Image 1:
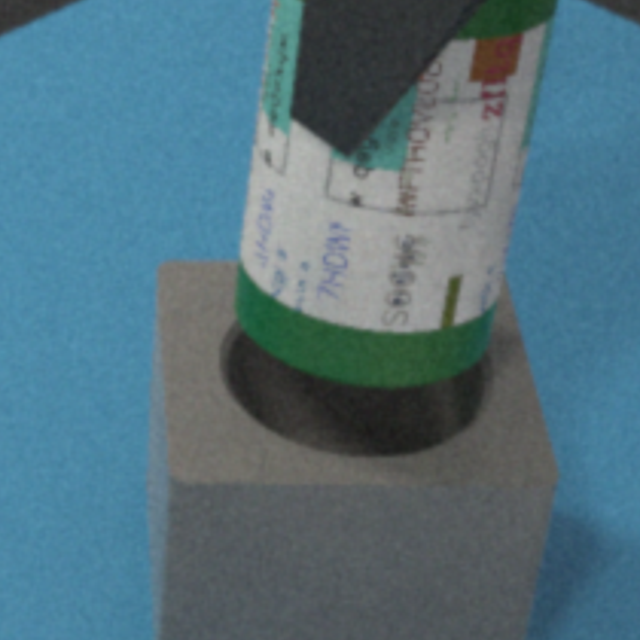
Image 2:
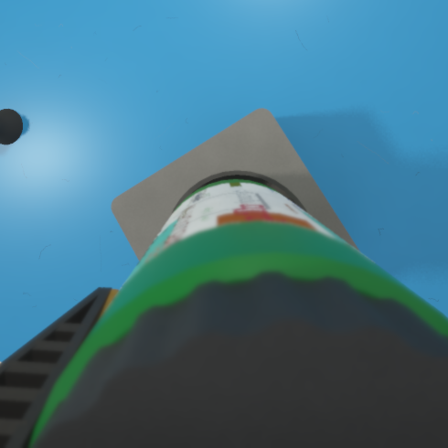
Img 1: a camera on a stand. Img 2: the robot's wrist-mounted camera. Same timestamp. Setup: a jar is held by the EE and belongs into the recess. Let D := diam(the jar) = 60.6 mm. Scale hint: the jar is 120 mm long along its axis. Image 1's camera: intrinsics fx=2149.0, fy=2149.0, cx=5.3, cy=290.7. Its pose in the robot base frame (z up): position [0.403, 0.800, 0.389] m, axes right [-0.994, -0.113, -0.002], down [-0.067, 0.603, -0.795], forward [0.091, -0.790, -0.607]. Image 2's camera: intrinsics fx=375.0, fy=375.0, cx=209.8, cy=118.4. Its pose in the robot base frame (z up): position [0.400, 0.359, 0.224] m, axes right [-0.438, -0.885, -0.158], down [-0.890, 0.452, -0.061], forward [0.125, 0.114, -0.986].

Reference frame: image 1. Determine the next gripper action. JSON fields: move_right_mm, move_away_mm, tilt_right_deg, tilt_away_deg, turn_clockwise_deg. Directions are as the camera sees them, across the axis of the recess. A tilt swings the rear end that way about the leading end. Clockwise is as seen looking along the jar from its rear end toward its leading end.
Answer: {"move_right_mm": 0.3, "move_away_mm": -0.1, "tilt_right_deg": -2, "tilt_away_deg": -8, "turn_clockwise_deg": 0}
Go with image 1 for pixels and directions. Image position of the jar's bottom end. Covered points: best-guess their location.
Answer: (359, 322)
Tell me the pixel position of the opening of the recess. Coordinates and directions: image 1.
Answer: (355, 366)
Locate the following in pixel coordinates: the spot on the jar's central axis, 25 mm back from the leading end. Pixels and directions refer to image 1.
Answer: (375, 230)
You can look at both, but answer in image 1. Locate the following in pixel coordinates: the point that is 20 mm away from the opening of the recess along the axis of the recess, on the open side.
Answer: (363, 300)
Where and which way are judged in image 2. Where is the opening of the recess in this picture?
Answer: (239, 247)
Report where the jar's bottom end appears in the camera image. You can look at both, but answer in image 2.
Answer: (236, 256)
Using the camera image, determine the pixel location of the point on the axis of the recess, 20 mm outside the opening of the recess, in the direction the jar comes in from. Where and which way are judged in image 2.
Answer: (234, 262)
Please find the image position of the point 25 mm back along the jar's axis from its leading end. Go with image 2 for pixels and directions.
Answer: (239, 278)
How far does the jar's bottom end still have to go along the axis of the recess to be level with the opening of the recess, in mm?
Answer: 13.2 mm
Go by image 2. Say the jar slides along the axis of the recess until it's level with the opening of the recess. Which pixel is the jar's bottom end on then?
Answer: (239, 246)
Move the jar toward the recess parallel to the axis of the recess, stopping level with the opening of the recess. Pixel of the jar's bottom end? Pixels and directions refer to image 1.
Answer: (354, 366)
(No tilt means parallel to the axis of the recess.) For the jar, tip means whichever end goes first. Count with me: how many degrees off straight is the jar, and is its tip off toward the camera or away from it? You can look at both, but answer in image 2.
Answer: 3 degrees, away from the camera.
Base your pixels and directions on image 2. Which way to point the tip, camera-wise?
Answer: Toward the camera.
